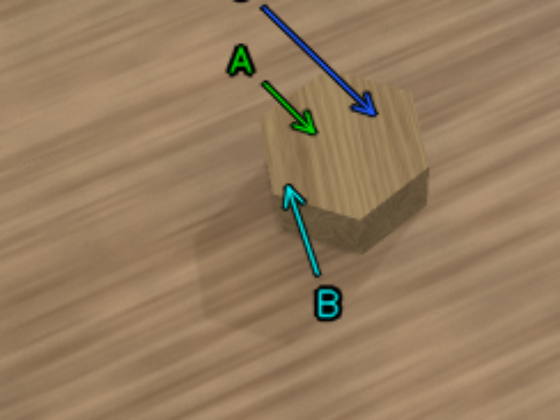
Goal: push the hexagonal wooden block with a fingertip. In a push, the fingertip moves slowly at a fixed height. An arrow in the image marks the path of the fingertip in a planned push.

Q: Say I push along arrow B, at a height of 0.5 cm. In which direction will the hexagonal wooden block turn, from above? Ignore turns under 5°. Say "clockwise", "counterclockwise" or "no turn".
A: clockwise

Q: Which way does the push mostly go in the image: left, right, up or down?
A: up

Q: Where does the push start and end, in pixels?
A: From [317, 274] to [288, 187]
